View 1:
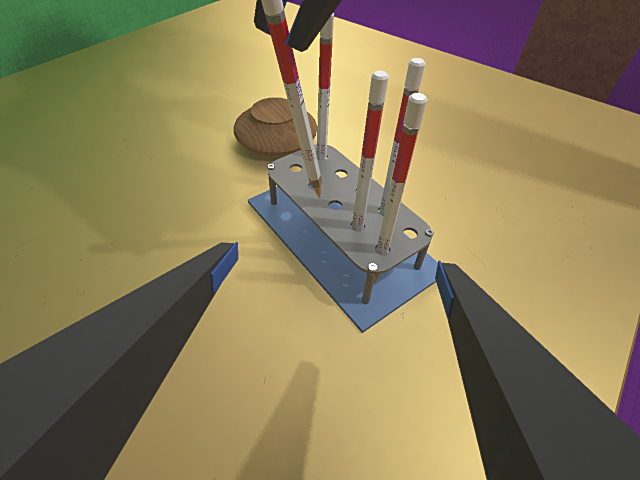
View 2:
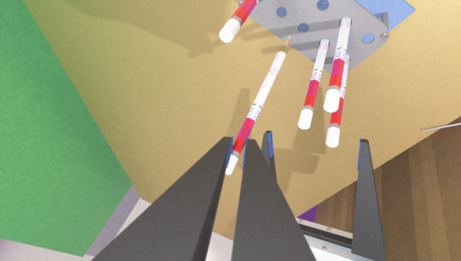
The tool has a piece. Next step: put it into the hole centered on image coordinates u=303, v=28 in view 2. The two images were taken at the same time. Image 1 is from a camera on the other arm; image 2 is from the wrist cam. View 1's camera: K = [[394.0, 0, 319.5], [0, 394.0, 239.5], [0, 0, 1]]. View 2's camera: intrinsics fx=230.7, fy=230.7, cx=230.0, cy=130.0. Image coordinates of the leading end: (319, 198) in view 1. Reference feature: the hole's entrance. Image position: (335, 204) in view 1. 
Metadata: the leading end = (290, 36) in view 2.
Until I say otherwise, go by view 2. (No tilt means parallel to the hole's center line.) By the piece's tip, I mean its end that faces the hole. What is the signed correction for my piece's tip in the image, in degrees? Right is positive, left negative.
-2.6°

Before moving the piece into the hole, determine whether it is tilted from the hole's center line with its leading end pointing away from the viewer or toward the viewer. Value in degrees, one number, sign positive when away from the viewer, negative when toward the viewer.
-13.6

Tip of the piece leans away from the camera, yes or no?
No

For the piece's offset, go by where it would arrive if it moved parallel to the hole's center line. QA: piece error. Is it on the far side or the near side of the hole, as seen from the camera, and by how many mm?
Far side, 6.7 mm

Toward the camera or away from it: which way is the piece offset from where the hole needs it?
Away

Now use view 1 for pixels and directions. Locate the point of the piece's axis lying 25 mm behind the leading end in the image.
(313, 172)

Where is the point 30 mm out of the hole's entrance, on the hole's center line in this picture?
(338, 168)

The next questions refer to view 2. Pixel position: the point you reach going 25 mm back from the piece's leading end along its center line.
(280, 57)

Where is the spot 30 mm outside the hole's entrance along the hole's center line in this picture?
(296, 47)

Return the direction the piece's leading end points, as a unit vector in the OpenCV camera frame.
[0.42, -0.84, 0.34]

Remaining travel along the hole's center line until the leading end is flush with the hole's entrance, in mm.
6.1 mm

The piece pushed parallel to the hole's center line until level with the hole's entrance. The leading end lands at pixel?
(291, 32)

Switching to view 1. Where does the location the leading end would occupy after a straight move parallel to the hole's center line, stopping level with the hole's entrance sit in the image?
(319, 205)
